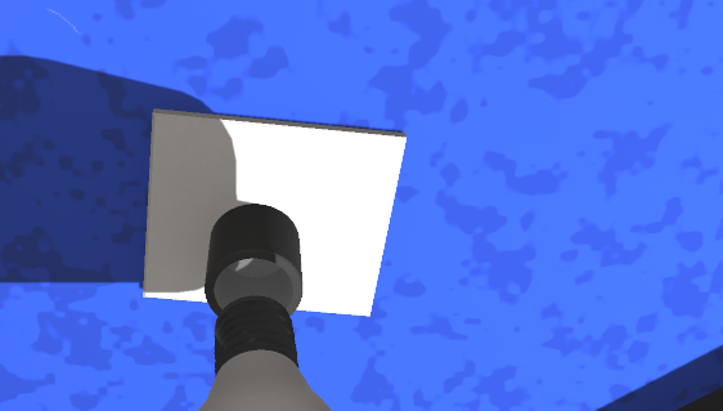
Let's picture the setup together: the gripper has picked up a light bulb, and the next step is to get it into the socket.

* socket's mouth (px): [253, 291]
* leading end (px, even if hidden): [253, 325]
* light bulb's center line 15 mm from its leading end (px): [257, 376]
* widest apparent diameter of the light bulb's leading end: 72 px
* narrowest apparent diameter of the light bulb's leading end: 56 px
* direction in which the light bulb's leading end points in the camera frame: [-0.07, -0.41, 0.91]
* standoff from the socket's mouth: 11.3 mm
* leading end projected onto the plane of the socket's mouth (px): [254, 291]

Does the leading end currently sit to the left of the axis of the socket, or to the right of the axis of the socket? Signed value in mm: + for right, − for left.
0.1
